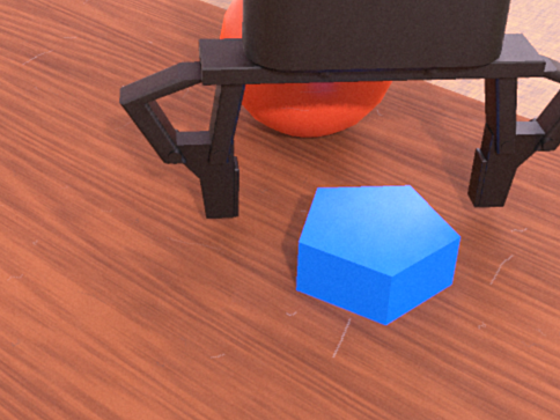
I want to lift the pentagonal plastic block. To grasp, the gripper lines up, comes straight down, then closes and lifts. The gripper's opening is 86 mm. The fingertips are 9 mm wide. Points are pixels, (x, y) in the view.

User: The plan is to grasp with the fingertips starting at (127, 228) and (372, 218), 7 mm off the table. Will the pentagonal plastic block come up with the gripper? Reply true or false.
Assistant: false
